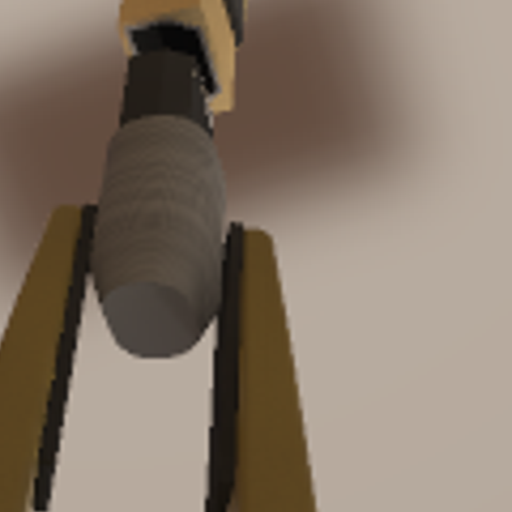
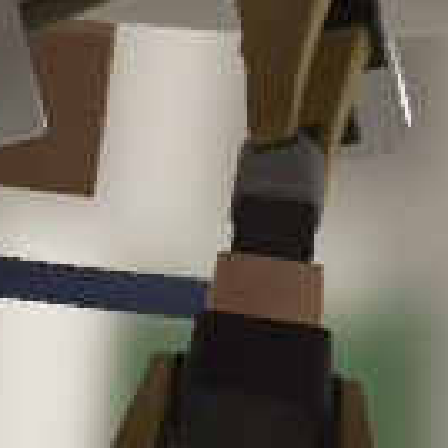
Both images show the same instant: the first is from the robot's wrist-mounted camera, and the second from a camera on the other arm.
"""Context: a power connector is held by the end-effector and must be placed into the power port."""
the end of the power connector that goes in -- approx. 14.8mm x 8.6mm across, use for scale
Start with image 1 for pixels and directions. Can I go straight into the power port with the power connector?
Yes. It's lined up and straight, so push it straight in.
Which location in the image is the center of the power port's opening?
[176, 67]
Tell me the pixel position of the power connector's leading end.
[174, 91]
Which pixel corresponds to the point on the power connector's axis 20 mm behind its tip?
[165, 185]
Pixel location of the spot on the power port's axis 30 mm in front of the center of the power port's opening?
[164, 206]
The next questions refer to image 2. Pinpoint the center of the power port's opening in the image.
[266, 286]
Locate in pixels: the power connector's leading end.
[269, 266]
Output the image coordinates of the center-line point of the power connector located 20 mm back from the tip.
[275, 206]
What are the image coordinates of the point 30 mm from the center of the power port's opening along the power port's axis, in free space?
[277, 195]
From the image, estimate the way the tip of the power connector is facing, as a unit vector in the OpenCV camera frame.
[-0.11, 0.41, -0.91]
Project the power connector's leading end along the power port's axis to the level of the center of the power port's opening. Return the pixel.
[267, 286]
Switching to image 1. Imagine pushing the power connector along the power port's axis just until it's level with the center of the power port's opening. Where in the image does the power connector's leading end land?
[176, 67]
